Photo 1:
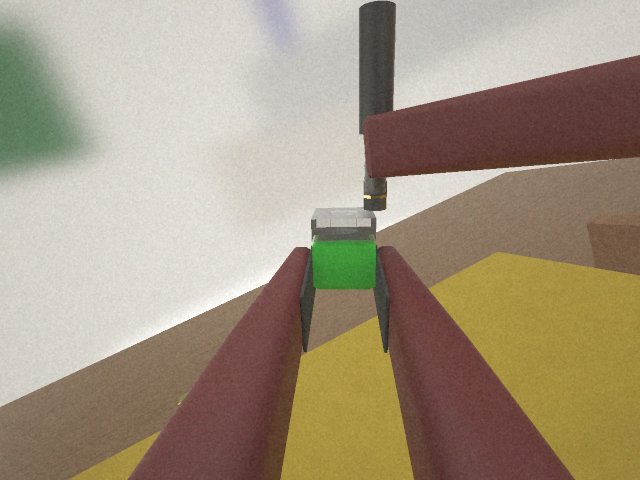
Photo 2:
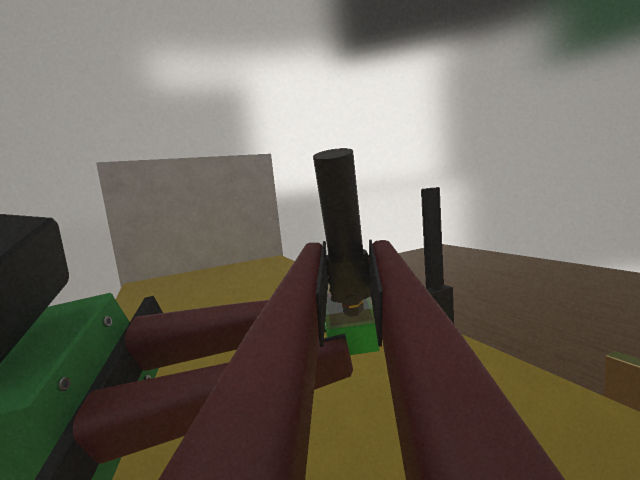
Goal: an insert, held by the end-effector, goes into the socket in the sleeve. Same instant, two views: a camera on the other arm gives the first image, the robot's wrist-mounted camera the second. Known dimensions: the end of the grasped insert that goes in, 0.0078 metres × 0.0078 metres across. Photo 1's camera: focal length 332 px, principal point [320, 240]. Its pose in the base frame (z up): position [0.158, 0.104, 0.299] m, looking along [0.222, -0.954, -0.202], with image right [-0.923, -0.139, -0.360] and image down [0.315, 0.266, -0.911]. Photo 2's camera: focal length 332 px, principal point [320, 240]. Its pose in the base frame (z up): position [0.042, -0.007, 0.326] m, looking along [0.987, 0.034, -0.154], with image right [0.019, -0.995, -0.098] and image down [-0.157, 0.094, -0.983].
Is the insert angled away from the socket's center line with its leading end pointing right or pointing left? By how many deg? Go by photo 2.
3 degrees right
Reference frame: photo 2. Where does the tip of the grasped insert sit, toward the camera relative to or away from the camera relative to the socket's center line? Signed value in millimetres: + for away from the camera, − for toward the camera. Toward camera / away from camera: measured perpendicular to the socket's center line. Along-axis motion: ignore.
-11
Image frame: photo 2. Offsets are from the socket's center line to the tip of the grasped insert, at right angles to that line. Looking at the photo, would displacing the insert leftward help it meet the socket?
Yes
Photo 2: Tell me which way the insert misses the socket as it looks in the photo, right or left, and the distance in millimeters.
Right, 2 millimeters
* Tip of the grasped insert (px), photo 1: [374, 208]
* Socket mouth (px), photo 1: [343, 212]
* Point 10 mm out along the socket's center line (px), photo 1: [342, 183]
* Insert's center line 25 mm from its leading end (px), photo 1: [375, 133]
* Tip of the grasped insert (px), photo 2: [353, 309]
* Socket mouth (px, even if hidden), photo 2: [347, 294]
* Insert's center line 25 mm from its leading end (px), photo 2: [345, 253]
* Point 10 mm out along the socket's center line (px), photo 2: [345, 274]
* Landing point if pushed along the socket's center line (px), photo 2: [353, 311]
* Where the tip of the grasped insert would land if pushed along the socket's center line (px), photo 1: [374, 211]
